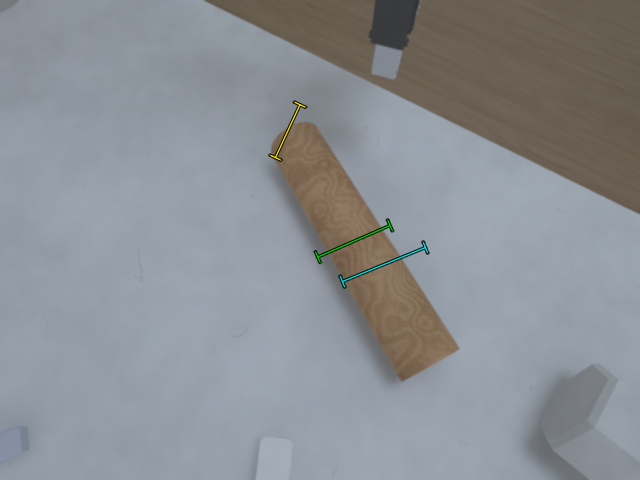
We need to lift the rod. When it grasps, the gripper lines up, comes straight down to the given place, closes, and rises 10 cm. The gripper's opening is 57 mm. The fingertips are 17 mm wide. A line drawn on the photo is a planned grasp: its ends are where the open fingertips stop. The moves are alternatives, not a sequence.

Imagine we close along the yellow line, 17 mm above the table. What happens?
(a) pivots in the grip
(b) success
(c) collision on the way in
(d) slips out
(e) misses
c

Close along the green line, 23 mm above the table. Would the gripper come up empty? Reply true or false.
false
